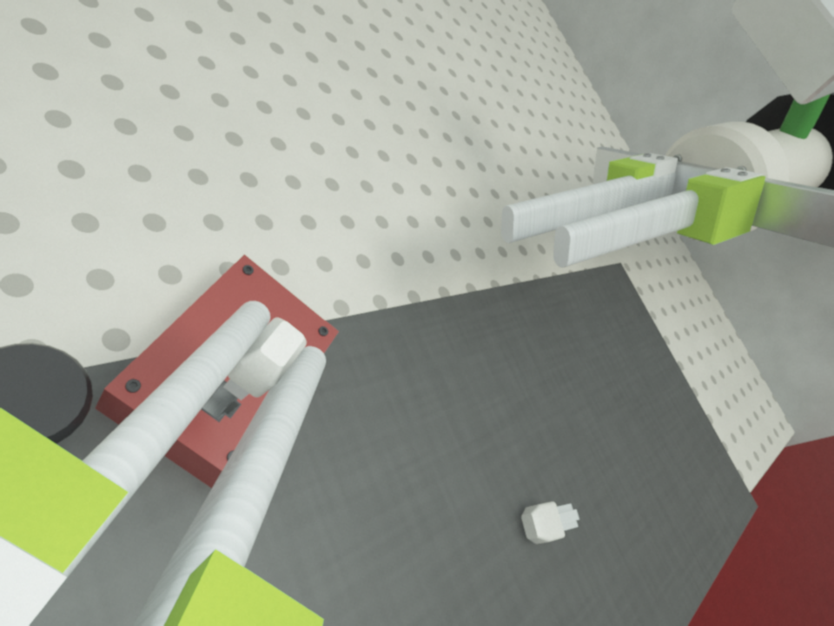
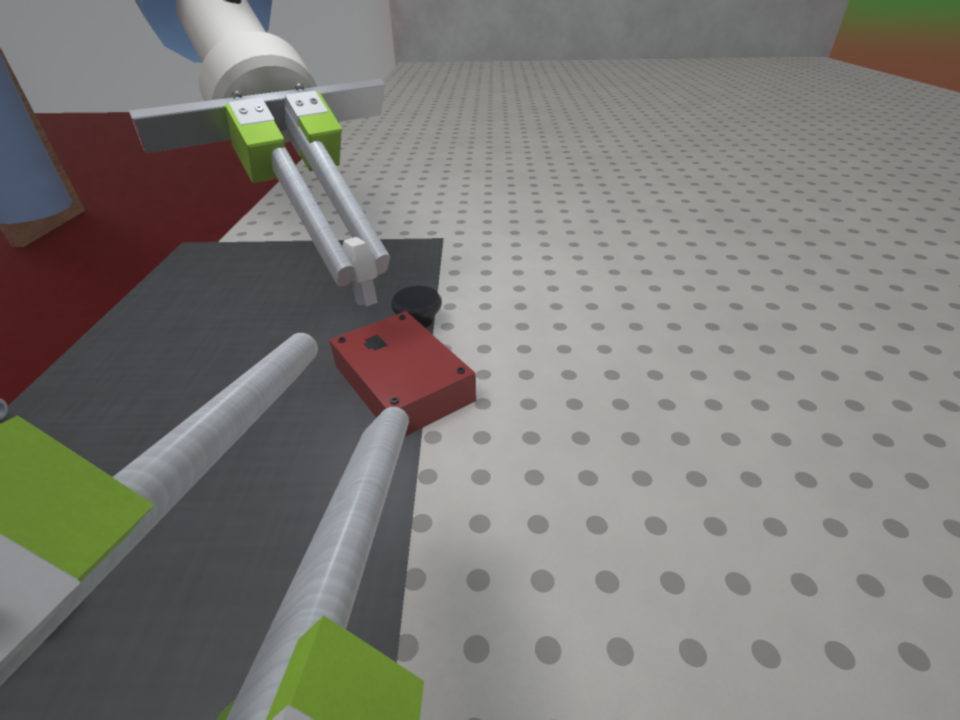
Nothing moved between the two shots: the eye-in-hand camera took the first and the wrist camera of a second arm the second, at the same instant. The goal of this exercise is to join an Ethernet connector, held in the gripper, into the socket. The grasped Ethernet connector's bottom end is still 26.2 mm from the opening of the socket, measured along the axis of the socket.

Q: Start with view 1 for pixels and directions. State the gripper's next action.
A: Tilt the Ethernet connector's top 4 degrees toward the top of the picture, pivoting on its tip. Move the Ethernet connector 1 mm to the right and 2 mm toward the top of the picture. Then guide it straight in.
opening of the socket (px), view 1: [221, 400]
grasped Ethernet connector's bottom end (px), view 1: [243, 379]
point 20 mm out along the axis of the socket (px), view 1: [241, 380]
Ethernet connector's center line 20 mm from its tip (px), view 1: [265, 359]
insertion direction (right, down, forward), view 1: [-0.58, 0.43, 0.69]
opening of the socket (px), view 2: [376, 342]
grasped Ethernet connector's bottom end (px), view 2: [367, 301]
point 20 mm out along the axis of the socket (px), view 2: [370, 312]
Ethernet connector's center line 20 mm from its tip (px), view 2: [359, 266]
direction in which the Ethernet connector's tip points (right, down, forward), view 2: [0.06, 0.82, 0.57]
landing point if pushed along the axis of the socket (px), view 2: [374, 340]
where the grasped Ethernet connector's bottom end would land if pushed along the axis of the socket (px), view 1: [217, 405]

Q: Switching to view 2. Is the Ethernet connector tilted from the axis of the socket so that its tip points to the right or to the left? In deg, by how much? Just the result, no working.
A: 2 degrees right
